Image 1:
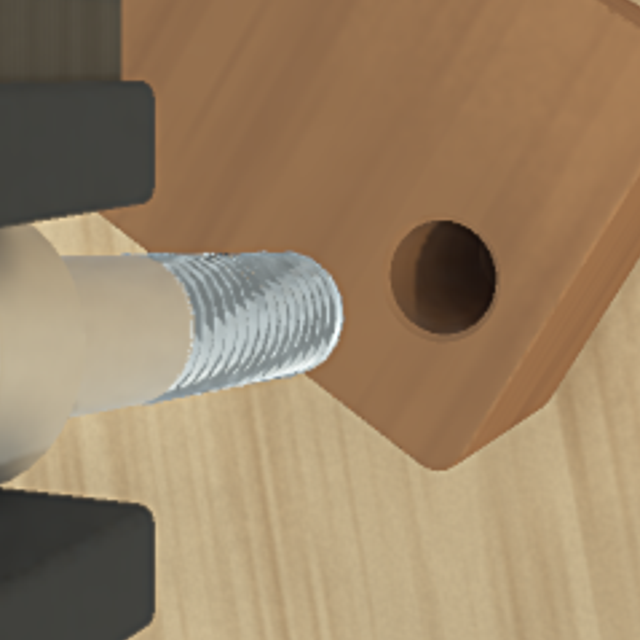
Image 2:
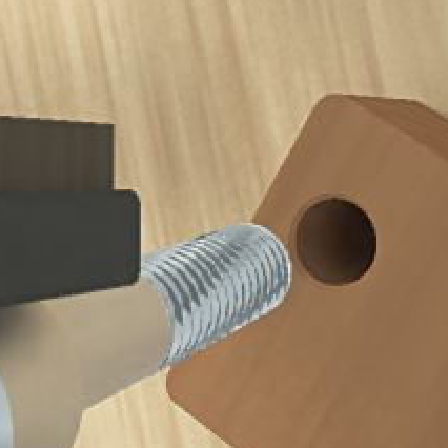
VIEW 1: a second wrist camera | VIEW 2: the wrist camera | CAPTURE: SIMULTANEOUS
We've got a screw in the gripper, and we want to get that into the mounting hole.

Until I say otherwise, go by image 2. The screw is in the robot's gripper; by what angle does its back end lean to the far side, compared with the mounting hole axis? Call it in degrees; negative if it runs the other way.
1

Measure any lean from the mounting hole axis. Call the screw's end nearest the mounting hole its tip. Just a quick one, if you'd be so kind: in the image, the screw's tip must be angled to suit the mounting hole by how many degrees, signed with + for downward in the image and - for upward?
+5°

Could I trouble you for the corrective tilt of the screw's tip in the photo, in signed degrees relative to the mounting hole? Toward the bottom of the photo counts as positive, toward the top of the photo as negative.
+5°

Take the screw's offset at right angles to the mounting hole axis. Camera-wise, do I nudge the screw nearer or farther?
farther

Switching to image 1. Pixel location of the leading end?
(289, 313)

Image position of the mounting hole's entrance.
(440, 277)

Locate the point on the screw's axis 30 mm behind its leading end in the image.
(75, 334)

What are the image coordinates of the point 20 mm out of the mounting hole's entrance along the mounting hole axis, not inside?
(358, 302)

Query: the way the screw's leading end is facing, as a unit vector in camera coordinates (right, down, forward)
[0.32, 0.12, 0.94]

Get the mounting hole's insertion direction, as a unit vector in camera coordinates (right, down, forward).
[0.33, 0.04, 0.94]

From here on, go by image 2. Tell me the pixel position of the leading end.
(250, 268)

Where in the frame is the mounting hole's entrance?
(333, 242)

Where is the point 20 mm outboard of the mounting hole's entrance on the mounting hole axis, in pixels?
(264, 259)

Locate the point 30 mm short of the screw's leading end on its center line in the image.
(77, 343)

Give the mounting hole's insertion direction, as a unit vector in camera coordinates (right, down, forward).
[0.33, -0.04, 0.94]

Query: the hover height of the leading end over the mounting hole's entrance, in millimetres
28.4 mm

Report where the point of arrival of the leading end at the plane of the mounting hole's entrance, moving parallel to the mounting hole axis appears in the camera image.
(350, 242)

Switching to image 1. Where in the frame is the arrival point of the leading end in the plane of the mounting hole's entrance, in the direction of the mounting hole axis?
(417, 276)
